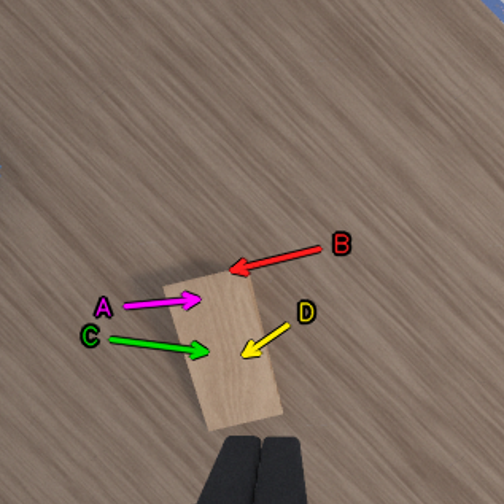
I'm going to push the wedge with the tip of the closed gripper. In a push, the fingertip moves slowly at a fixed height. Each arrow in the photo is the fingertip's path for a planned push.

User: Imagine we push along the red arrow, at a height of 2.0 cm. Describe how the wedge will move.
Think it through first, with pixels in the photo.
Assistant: The push goes from (319, 249) to (232, 270).
In the photo, it goes mostly left.
The center of mass is at (221, 332).
The push's line passes above the center of mass.
Pushing left, above the center of mass, turns it counterclockwise.
Answer: It slides, and turns counterclockwise by about 15° (seen from above).
